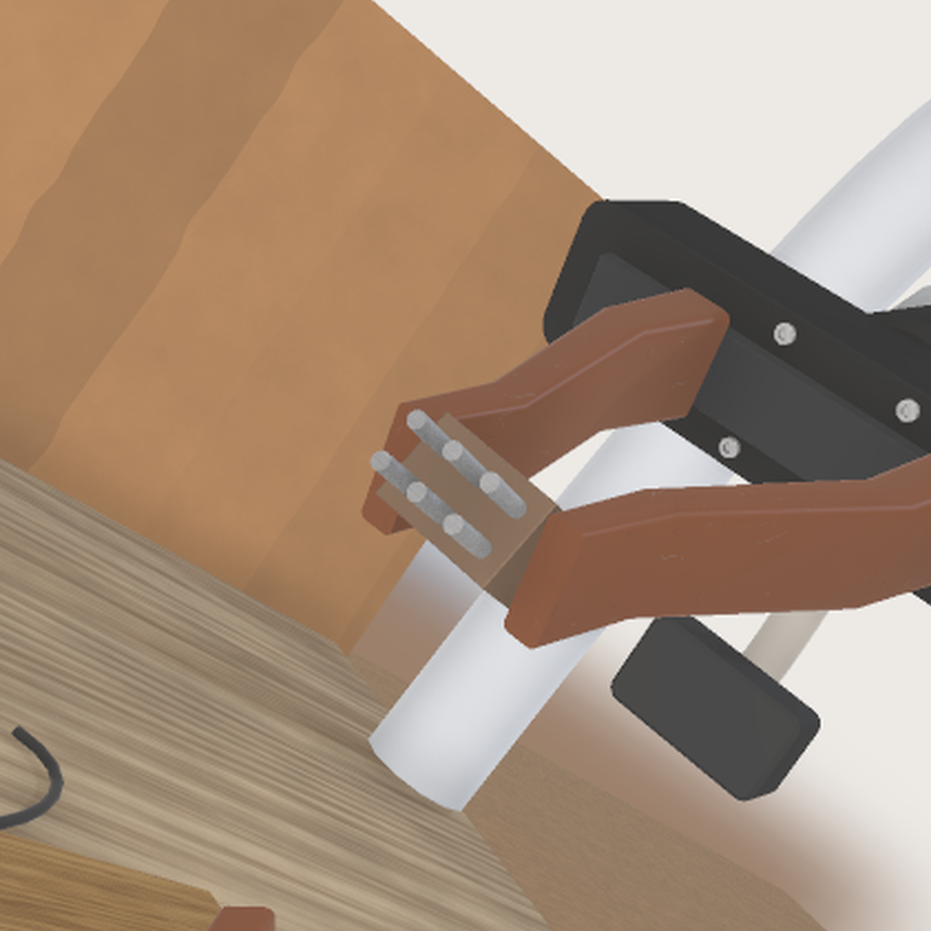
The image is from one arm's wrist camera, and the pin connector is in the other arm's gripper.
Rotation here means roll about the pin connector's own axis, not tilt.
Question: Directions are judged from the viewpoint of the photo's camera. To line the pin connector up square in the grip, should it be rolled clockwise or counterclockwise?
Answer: Counterclockwise
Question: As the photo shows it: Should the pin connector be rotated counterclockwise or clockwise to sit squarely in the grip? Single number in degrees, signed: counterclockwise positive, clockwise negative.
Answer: 3.4
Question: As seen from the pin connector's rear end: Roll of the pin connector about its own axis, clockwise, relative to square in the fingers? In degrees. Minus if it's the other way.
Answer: -3.4
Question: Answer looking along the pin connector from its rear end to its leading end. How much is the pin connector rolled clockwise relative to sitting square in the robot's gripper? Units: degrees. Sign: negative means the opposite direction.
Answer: -3.4
